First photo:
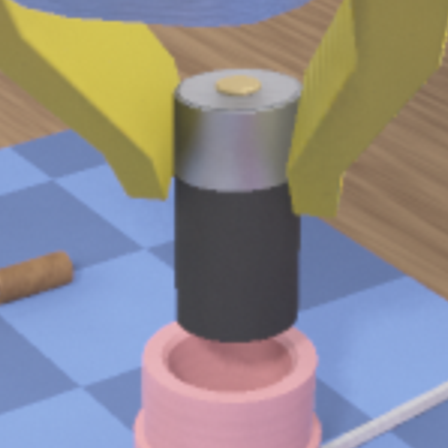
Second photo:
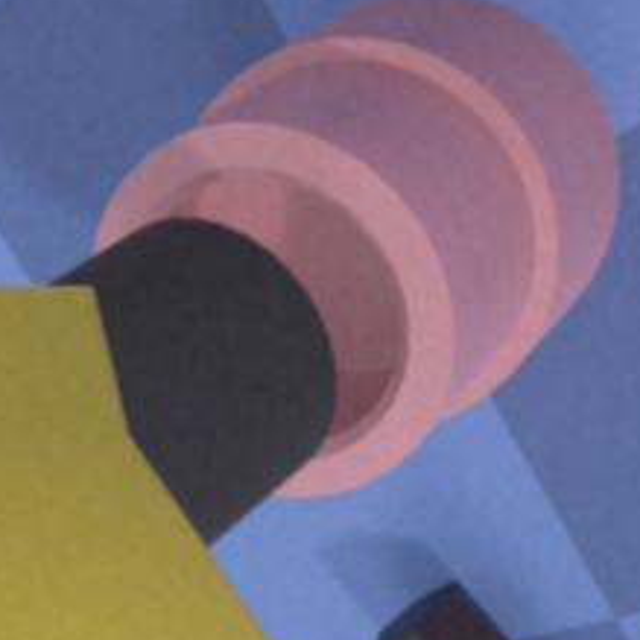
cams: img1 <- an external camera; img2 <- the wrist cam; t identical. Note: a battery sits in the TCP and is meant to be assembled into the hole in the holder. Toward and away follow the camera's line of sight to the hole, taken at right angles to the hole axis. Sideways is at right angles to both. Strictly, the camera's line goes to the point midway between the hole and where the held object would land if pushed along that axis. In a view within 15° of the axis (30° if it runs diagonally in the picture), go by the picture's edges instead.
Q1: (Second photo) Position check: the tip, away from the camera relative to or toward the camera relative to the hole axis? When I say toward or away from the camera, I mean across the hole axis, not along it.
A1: Toward

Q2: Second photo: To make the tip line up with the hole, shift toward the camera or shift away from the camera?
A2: Away

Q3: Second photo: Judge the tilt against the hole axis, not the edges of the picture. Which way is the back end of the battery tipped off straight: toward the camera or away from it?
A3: The back end is tipped away from the camera.

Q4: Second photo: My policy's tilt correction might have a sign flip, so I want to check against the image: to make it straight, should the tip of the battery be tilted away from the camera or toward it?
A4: The tip should be tilted away from the camera.

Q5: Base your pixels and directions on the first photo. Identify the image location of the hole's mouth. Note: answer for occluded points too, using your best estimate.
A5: (229, 355)

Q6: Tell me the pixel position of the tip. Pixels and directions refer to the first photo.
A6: (236, 317)

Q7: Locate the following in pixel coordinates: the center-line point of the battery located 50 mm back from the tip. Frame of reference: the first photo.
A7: (238, 88)

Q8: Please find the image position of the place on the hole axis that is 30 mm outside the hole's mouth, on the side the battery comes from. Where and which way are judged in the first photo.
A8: (234, 231)

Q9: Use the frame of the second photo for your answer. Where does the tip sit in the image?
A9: (209, 356)

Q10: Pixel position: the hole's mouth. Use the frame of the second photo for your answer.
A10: (257, 322)

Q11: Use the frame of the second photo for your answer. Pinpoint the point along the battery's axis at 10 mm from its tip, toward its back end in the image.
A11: (141, 405)

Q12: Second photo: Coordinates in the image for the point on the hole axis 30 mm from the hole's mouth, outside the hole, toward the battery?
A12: (79, 469)

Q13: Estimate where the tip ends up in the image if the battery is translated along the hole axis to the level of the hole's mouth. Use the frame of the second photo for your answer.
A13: (262, 312)

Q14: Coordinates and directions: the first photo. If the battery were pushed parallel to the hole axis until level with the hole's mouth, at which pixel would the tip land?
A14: (235, 357)
